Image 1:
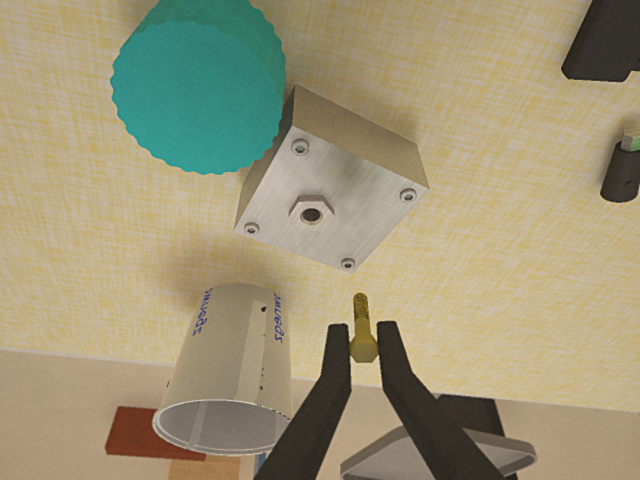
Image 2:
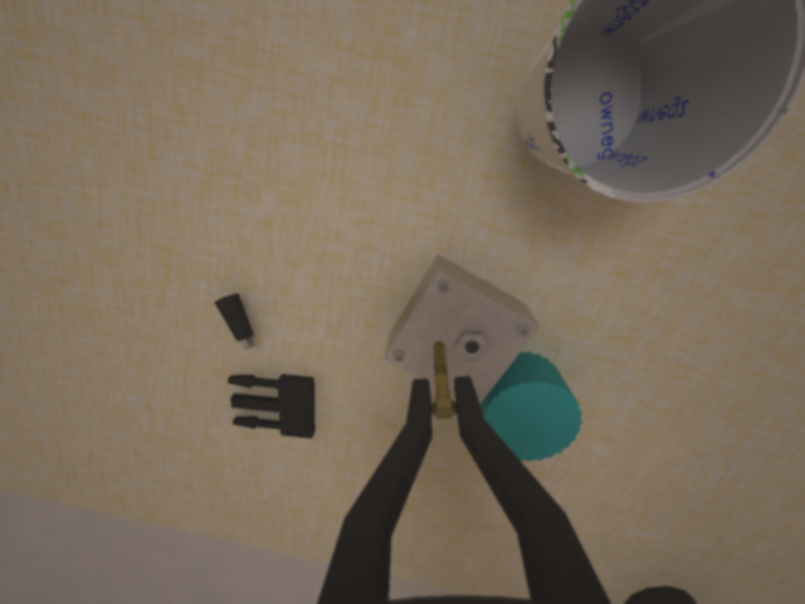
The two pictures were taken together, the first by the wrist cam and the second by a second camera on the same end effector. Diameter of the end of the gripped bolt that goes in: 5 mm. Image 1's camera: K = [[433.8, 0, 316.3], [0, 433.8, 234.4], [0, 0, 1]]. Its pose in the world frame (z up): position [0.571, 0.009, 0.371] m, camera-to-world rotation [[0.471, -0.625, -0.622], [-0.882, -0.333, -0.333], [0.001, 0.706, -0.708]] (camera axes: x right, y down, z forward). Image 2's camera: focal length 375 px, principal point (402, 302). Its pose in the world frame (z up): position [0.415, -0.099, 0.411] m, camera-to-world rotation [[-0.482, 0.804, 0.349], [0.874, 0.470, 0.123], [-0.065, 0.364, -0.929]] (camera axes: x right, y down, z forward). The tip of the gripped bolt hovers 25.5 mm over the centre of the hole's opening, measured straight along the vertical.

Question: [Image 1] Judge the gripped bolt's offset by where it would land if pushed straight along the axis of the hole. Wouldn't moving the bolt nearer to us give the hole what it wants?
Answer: Yes
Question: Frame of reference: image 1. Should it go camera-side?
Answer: Yes.
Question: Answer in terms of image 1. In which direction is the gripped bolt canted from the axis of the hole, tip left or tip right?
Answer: right
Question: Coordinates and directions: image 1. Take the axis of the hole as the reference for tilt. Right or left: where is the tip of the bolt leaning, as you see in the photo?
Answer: right
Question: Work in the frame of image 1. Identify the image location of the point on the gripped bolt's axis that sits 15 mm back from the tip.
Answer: (362, 323)
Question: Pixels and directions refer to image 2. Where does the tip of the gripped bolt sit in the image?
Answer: (438, 344)
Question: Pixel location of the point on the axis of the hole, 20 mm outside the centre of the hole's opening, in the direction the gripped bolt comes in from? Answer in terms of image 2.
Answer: (477, 371)
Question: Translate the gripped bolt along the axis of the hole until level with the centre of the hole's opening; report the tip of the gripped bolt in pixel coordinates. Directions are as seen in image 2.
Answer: (437, 318)
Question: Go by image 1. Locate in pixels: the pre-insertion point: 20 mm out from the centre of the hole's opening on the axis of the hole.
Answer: (310, 258)
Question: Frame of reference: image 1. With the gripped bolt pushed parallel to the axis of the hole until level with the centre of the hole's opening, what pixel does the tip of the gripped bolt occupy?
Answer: (355, 244)
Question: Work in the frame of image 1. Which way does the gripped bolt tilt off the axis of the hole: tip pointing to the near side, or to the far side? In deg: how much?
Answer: far side, 22.6°
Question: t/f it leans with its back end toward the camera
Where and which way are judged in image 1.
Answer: true
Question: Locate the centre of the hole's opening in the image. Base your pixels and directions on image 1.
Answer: (311, 216)
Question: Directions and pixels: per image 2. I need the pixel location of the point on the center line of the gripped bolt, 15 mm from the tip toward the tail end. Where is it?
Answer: (441, 377)
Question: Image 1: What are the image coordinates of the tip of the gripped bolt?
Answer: (360, 298)
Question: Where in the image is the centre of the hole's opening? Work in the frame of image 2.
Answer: (472, 348)
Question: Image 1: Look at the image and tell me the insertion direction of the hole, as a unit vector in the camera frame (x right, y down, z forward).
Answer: [0.00, -0.71, 0.71]
